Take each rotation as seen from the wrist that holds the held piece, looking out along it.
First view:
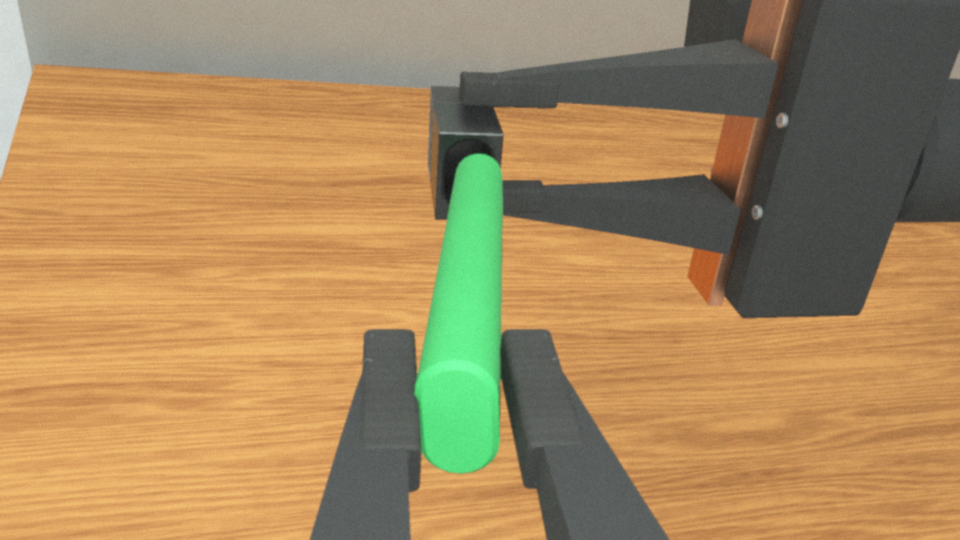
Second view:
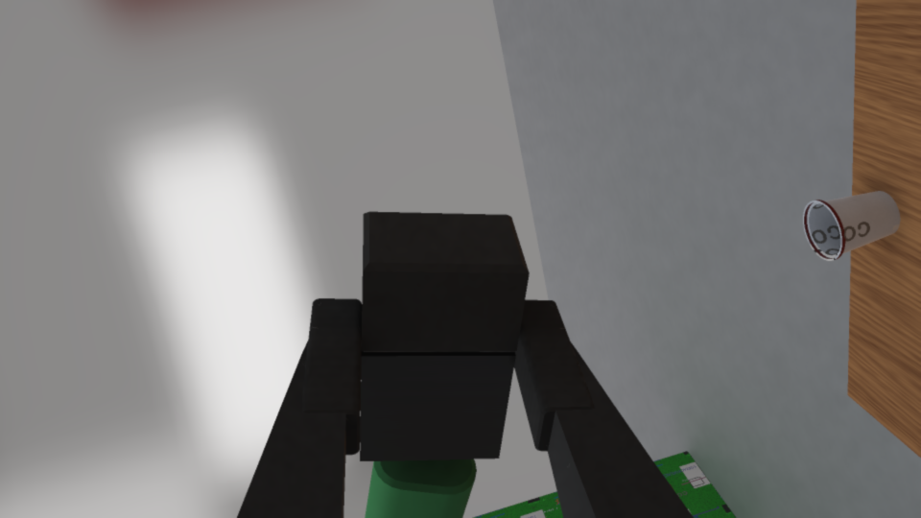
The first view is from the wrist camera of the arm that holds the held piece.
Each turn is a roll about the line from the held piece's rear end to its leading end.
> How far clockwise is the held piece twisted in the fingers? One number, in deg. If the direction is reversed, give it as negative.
-6
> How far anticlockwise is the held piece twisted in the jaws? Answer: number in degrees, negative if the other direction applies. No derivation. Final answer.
6
